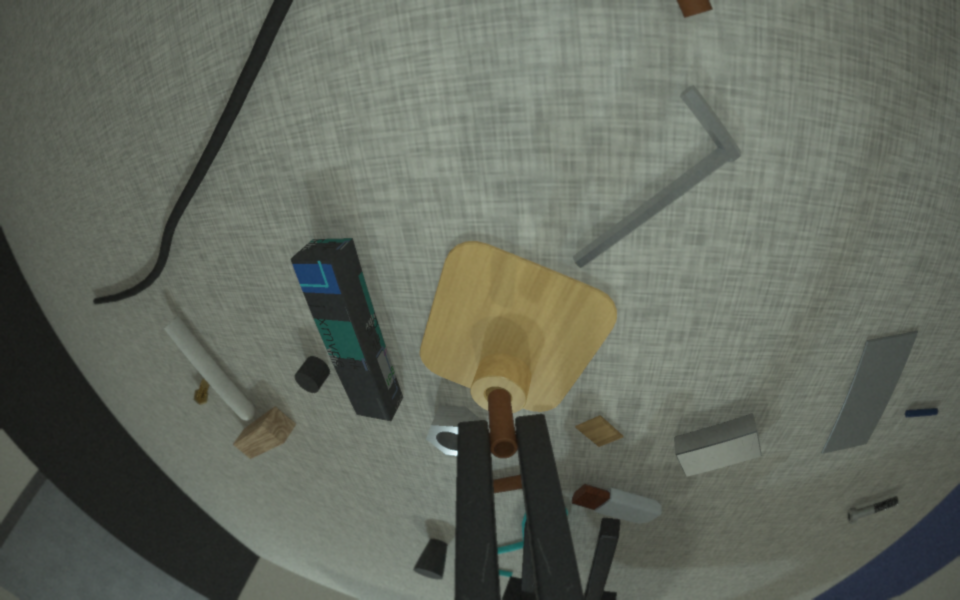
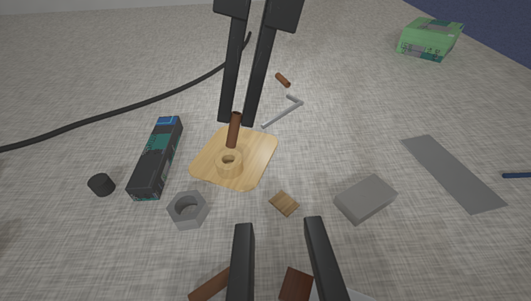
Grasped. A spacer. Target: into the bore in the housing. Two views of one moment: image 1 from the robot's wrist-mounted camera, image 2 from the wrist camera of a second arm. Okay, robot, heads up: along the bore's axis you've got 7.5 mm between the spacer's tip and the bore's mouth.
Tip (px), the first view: (499, 398)

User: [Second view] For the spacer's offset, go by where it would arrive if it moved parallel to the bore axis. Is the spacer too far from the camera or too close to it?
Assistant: Too far from the camera, by 7 mm.

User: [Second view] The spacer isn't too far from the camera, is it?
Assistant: Yes, it is.
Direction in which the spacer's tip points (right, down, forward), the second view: [-0.23, 0.85, 0.47]
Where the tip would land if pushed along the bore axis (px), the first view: (502, 384)
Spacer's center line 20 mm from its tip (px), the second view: (234, 125)
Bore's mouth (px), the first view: (497, 396)
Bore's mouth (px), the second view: (228, 158)

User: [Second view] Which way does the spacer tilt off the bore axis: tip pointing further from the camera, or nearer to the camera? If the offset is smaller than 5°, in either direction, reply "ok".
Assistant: Nearer

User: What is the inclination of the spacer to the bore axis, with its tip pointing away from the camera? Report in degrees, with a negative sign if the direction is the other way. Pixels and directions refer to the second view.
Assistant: -11.6
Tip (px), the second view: (230, 145)
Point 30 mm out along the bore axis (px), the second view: (222, 131)
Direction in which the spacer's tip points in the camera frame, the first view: [-0.01, -0.34, 0.94]
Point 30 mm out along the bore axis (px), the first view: (480, 455)
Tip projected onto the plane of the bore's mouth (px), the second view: (231, 152)
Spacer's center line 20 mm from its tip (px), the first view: (502, 429)

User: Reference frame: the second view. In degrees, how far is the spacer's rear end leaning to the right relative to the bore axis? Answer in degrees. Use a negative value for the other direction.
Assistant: 19.0

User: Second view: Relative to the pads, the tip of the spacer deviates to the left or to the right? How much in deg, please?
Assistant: 0.0°

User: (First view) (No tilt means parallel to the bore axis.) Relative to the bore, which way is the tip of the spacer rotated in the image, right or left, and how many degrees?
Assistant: Left, 11.7 degrees

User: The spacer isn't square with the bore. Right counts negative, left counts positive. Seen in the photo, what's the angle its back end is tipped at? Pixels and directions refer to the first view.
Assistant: -11.7°
